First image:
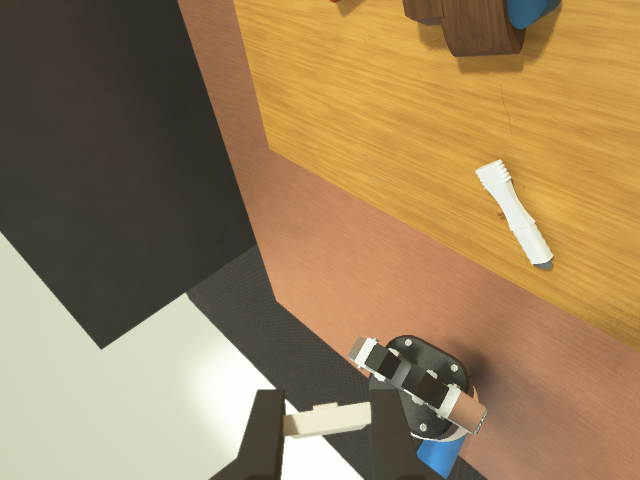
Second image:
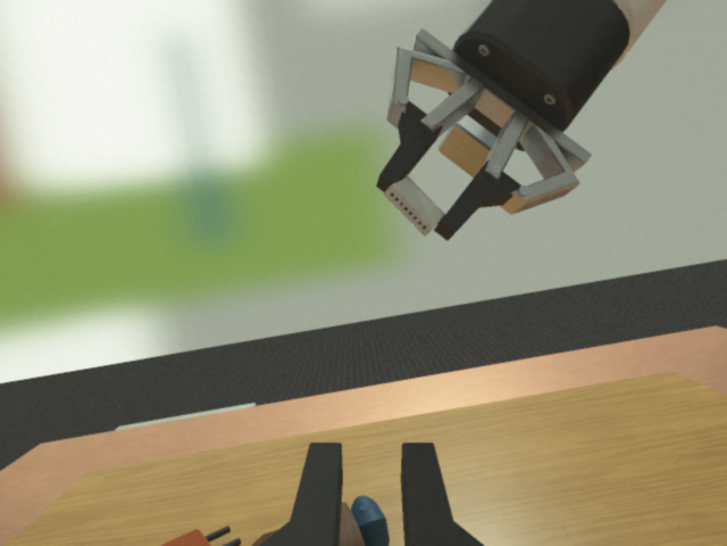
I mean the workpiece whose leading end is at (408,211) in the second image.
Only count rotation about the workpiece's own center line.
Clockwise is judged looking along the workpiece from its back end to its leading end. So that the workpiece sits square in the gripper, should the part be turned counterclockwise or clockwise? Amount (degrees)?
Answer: 8 degrees clockwise
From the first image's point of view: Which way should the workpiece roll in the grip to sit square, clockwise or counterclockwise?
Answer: clockwise
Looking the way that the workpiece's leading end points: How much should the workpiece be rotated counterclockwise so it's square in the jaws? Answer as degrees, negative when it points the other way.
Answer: -8
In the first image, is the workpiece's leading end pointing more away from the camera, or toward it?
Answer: away
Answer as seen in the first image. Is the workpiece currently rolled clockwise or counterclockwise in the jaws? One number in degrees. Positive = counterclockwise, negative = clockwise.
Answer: 8
